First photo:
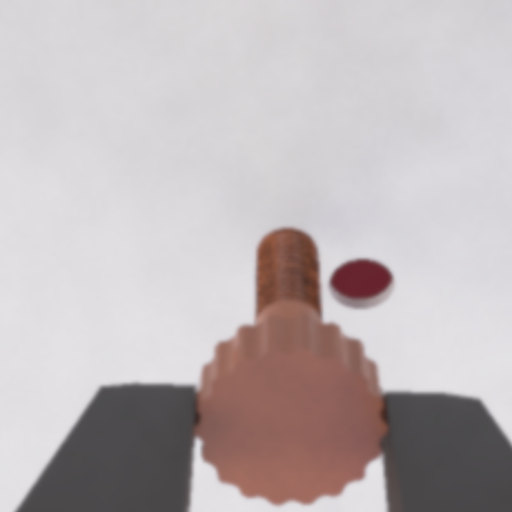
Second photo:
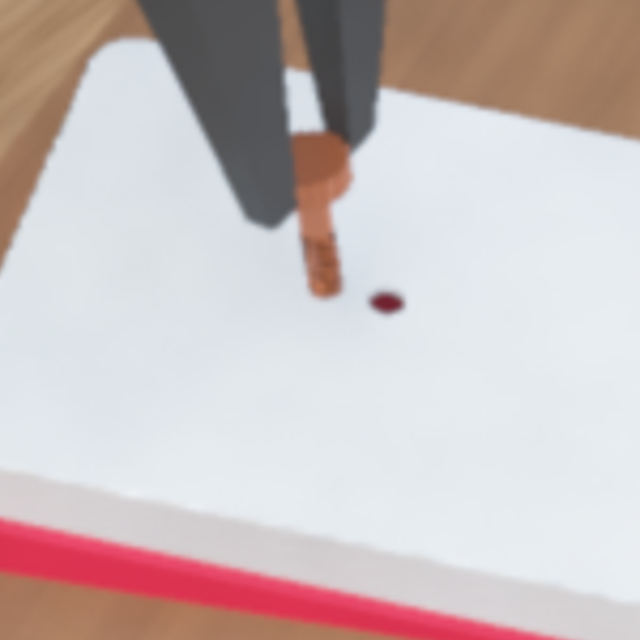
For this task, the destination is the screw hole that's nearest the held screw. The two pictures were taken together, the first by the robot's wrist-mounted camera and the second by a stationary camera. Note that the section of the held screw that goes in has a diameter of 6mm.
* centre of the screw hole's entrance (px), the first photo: x=361, y=284
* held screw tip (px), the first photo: x=287, y=254
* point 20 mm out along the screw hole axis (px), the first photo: x=370, y=430
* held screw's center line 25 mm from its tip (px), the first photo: x=290, y=407
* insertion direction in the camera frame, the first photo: [0.00, -0.67, 0.74]
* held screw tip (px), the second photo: x=326, y=288
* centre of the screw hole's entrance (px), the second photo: x=387, y=300
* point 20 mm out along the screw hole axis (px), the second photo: x=392, y=218
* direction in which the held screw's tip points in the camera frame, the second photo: [0.07, 0.69, 0.72]
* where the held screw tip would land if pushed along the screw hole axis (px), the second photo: x=325, y=308
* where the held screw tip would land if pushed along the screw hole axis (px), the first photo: x=287, y=222

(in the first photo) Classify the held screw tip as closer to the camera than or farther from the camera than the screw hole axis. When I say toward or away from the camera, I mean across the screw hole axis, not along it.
closer

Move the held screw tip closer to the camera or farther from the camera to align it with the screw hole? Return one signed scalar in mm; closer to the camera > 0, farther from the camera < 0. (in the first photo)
-7.8

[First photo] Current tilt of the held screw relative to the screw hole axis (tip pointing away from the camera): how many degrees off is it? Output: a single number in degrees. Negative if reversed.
10

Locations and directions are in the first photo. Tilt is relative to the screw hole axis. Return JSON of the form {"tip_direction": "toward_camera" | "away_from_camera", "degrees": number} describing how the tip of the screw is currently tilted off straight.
{"tip_direction": "away_from_camera", "degrees": 10}

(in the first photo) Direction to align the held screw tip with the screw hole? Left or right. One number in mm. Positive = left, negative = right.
-6.9

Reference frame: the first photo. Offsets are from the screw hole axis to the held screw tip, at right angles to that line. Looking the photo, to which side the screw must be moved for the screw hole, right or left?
Right

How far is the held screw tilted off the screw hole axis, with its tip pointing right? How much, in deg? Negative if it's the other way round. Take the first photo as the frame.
-1
